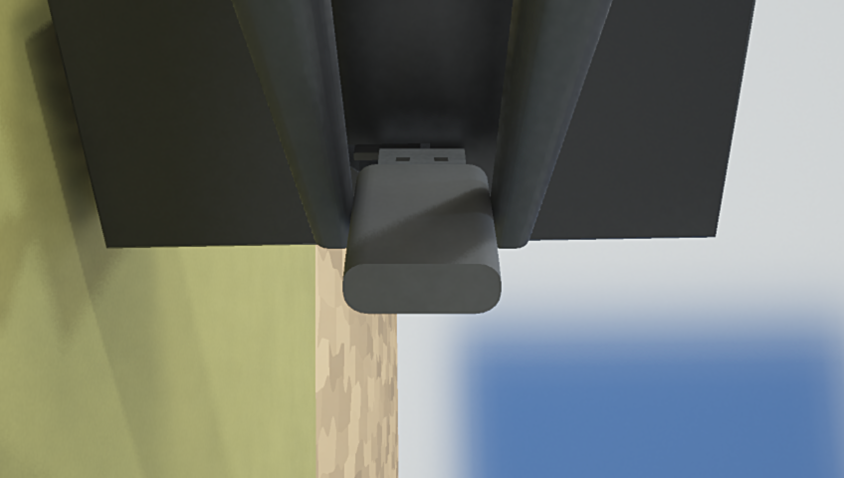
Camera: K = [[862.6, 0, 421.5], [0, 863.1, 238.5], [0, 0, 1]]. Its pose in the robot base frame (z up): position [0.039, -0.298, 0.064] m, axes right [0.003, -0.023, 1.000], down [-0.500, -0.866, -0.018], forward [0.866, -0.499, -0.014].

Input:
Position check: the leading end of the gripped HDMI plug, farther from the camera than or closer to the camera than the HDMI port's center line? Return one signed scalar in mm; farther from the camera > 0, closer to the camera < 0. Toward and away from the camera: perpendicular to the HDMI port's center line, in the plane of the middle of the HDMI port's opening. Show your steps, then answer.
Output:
Tip at (421, 160), HDMI port at (386, 158)
Gap along the axis ≈ 1.6 mm
Pushed straight in, it lands at (422, 156)
Its miss has a component of 3.2 px closer to the camera
Scale that way ≈ 5.43 px/mm
Offset = 3.2 / 5.43 = 0.6 mm
Answer: -0.6
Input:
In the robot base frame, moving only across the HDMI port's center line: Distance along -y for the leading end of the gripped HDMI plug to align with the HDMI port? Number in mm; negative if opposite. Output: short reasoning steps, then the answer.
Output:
Move right ≈ -5.9 mm, along [0.00, -0.08, 1.00]
Move farther from the camera ≈ 0.6 mm, along [0.00, -1.00, -0.08]
y: -5.9 × -0.08 + 0.6 × -1.0 = -0.1 mm
Answer: 0.1
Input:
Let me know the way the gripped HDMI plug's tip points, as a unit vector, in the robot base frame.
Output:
[1.00, 0.00, 0.00]
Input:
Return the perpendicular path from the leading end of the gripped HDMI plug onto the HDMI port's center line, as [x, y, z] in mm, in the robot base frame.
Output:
[0.0, -0.1, -5.9]
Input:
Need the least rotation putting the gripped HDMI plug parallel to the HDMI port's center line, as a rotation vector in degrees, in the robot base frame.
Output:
[0, 0, 0]
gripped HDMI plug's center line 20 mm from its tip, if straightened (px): (421, 218)
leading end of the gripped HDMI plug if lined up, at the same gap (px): (386, 162)
